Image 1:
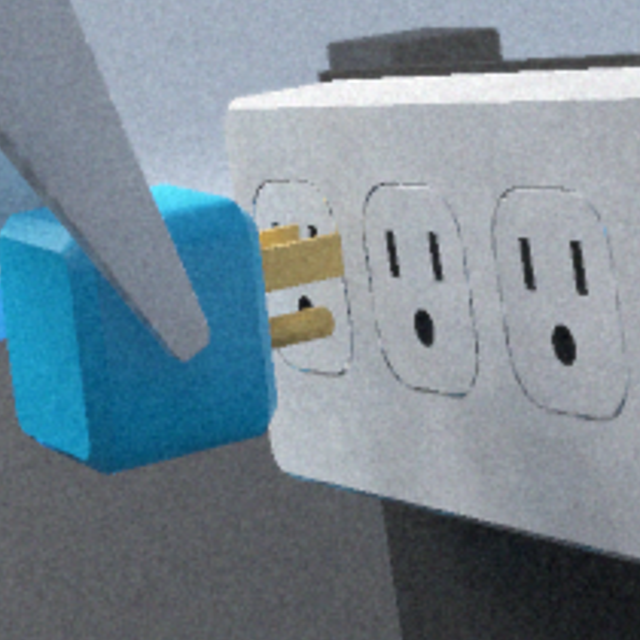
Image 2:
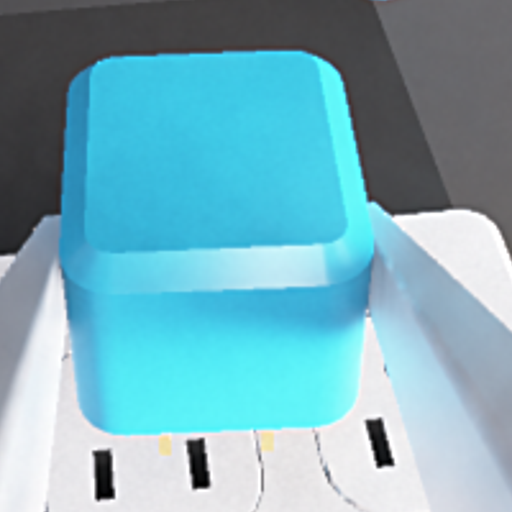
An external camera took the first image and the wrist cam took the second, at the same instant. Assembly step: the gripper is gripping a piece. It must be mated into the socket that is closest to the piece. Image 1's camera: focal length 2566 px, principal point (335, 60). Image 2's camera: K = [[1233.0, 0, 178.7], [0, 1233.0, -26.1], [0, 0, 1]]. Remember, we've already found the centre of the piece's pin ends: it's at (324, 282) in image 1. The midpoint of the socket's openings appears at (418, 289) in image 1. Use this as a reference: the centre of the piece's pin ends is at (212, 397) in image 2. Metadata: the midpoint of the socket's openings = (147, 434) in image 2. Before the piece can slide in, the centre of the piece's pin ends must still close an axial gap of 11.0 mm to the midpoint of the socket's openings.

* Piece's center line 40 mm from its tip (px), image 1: (80, 336)
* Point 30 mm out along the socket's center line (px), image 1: (241, 329)
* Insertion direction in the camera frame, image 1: [0.87, -0.15, 0.48]
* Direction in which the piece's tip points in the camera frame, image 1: [0.87, -0.15, 0.48]
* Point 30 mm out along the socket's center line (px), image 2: (138, 293)
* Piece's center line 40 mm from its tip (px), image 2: (210, 182)
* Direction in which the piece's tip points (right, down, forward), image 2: [0.02, 0.80, 0.60]
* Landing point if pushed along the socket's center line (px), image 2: (213, 445)
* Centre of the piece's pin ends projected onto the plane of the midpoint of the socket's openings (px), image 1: (386, 268)
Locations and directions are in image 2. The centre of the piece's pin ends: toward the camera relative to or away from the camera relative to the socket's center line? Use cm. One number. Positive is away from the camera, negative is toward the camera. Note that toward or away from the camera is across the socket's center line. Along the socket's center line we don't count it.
-0.21
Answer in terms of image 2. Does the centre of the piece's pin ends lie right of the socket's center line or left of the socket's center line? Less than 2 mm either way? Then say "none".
Right
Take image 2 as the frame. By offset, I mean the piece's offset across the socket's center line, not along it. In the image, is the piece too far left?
No
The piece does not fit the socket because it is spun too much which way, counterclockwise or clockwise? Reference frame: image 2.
clockwise
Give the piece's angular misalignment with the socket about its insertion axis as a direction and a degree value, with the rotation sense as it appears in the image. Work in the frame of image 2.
clockwise 5 deg
